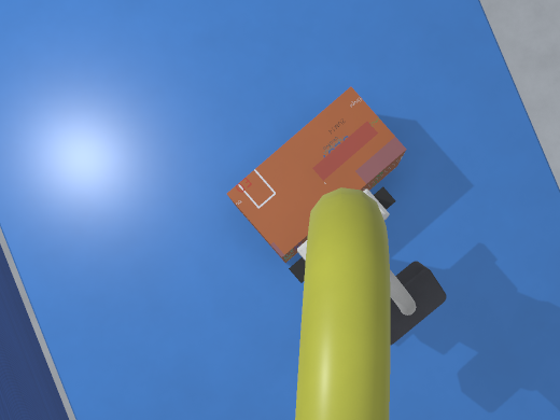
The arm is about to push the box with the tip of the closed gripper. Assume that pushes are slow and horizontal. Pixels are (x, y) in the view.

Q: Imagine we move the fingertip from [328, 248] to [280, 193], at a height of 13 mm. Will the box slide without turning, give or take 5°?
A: No
